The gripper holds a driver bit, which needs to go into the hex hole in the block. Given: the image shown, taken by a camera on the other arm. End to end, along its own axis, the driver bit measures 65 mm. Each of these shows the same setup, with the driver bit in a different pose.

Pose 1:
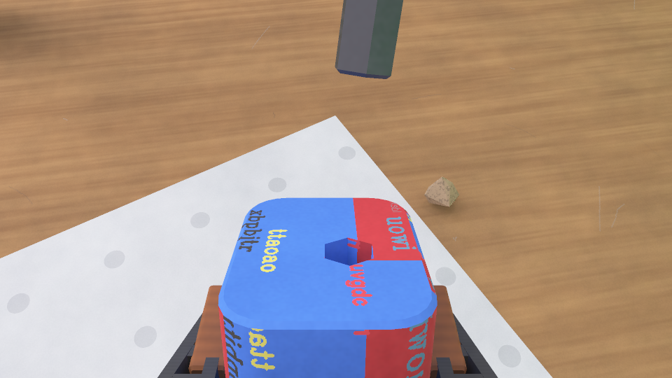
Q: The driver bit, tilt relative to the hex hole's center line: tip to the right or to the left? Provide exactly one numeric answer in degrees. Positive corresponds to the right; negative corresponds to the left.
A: -7

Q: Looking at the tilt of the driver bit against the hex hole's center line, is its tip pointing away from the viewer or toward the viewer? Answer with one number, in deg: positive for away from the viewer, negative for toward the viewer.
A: -7

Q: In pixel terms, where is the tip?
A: (361, 75)

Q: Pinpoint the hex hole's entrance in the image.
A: (348, 251)

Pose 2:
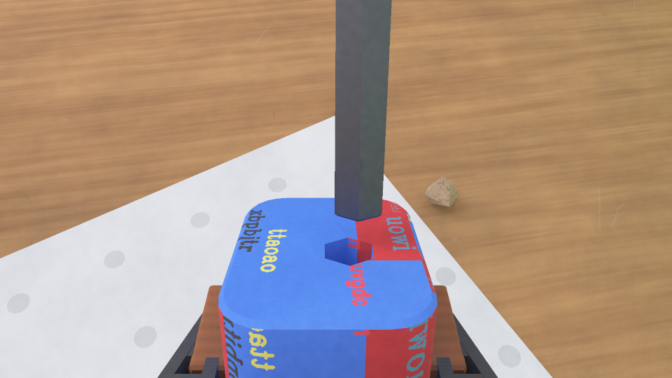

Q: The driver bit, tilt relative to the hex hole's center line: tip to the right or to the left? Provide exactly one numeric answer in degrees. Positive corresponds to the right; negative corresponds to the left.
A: 0

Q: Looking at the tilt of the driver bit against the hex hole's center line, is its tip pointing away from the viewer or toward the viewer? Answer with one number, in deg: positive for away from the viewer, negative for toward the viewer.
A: 0

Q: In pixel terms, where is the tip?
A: (357, 211)

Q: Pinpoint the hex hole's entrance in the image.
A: (348, 251)

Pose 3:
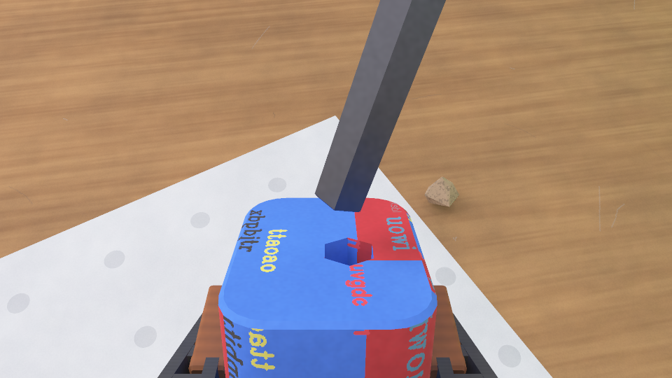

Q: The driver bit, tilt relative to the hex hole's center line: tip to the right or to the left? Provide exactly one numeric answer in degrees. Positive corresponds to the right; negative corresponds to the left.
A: -17

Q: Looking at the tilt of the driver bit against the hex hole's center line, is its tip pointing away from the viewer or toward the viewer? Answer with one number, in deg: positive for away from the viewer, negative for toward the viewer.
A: 9

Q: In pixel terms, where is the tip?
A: (339, 198)

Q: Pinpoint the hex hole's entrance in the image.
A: (348, 251)

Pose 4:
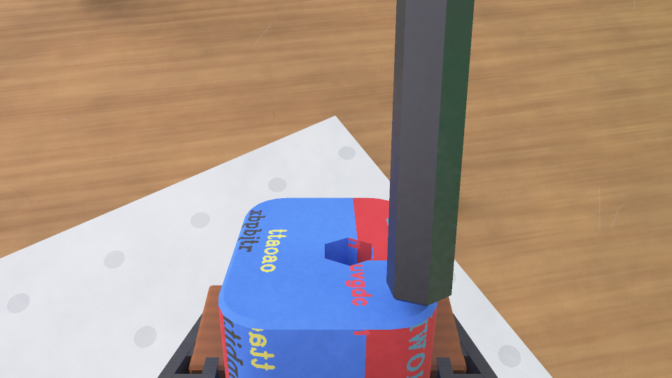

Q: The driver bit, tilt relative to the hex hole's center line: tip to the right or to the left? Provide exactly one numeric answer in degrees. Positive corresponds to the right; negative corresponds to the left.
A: 1

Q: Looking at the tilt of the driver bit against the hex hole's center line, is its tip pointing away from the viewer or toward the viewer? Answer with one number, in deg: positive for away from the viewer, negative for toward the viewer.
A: -6

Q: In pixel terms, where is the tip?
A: (417, 291)

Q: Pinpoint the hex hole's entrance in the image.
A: (348, 251)

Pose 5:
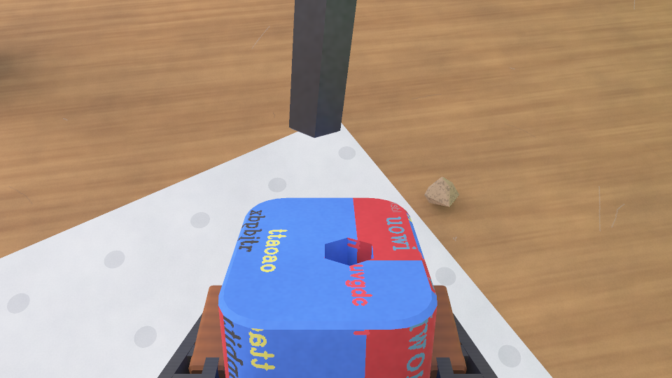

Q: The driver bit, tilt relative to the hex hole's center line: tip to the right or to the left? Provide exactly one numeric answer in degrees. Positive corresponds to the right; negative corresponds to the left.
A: -5

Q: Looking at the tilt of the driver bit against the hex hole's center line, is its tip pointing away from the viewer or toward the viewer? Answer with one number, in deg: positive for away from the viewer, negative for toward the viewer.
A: 18

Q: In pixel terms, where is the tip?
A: (314, 123)

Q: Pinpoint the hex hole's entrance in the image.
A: (348, 251)

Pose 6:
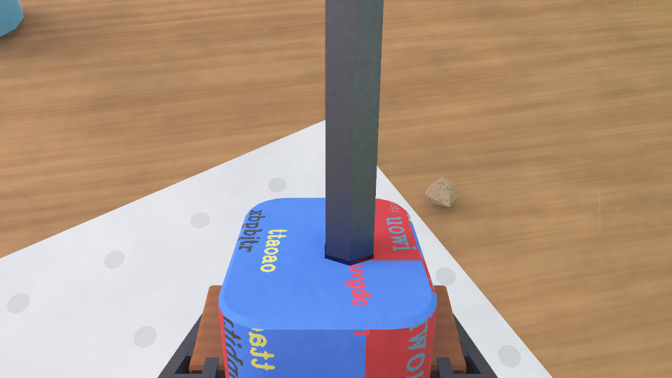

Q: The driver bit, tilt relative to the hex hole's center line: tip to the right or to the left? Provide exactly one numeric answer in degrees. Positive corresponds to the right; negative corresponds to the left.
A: 0

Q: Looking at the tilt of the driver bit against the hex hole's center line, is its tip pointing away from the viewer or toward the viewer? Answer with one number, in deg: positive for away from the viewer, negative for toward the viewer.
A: 0

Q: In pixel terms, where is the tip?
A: (348, 250)

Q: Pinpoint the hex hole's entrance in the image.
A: (348, 251)

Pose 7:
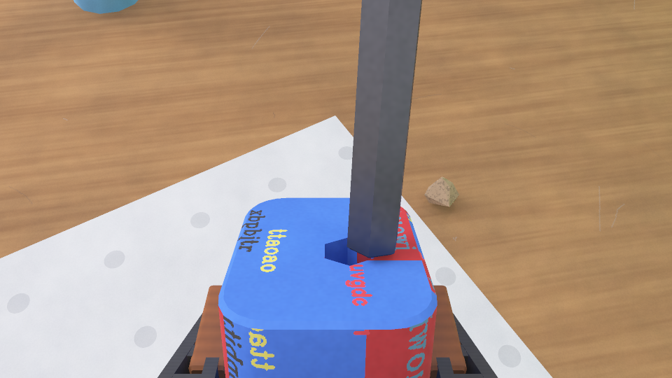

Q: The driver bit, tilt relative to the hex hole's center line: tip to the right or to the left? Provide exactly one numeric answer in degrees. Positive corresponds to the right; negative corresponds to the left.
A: -2

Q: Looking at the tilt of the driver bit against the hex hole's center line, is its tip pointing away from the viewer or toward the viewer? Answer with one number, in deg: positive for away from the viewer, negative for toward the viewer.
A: 1

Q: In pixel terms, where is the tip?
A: (372, 246)

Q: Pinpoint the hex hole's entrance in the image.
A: (348, 251)

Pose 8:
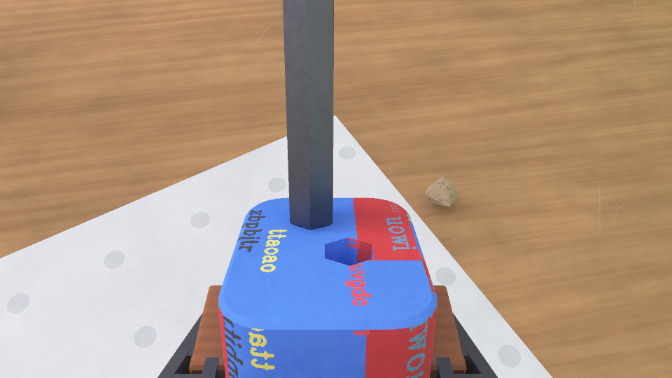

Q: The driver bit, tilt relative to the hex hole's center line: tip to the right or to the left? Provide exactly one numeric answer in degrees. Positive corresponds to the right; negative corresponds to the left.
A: 0

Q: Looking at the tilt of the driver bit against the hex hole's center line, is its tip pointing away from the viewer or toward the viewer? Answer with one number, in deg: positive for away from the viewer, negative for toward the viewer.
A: 0

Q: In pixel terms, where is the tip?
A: (311, 220)

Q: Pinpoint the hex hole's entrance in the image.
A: (348, 251)
